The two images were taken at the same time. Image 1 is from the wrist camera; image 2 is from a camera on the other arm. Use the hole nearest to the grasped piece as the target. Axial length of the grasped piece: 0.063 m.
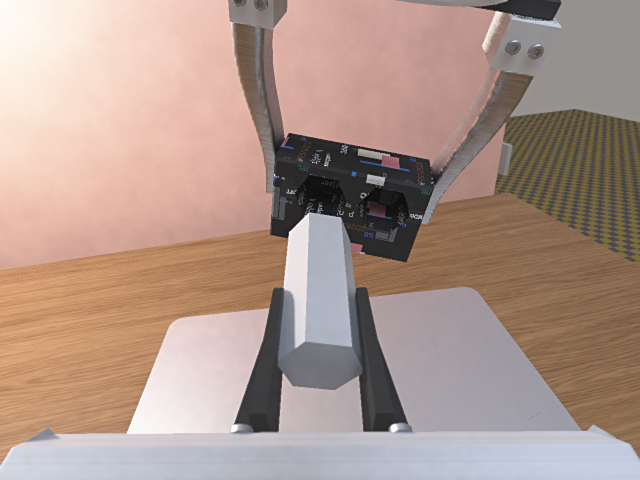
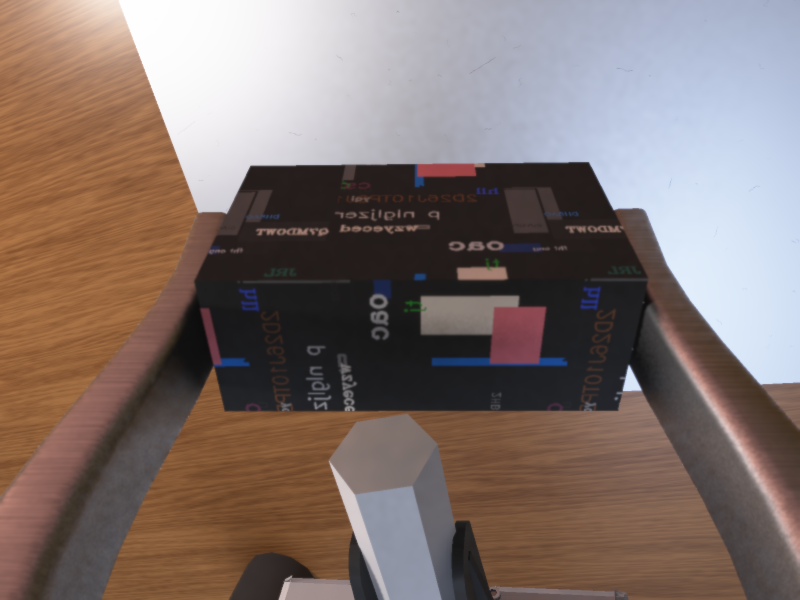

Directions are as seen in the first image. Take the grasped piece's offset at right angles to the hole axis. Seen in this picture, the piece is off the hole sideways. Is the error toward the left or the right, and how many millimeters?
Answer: Toward the right, 4.5 mm
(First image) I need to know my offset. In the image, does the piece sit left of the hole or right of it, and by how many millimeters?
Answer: Right of it, 4.5 mm
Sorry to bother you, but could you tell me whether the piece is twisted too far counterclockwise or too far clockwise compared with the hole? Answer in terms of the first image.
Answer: Clockwise
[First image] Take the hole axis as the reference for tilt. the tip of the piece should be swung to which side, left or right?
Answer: right
